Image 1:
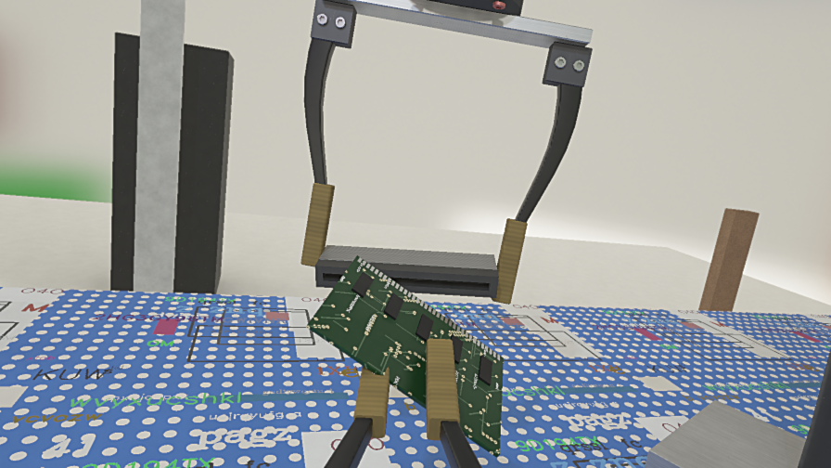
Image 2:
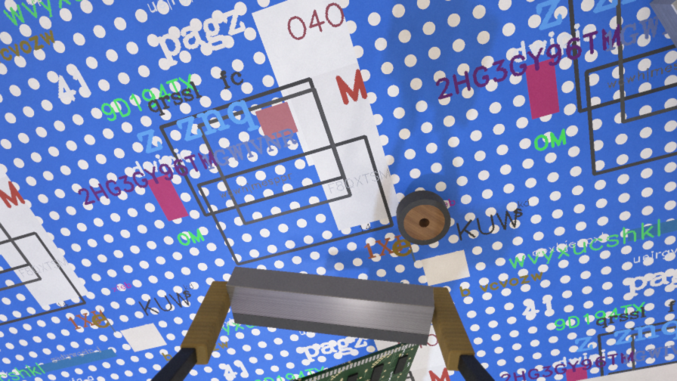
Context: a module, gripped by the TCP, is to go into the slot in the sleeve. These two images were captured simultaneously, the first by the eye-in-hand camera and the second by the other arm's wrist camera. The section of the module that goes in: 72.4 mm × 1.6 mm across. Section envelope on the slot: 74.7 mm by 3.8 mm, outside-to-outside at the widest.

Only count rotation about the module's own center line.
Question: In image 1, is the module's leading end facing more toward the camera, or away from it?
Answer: away

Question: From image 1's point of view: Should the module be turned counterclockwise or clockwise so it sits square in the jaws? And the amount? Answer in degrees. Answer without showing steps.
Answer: 32 degrees counterclockwise

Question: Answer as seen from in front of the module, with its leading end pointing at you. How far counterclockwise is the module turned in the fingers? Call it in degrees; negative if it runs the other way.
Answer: +32

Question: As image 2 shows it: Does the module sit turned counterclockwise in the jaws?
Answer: yes

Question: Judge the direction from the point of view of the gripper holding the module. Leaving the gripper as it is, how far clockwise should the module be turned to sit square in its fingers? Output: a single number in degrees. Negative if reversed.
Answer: -32
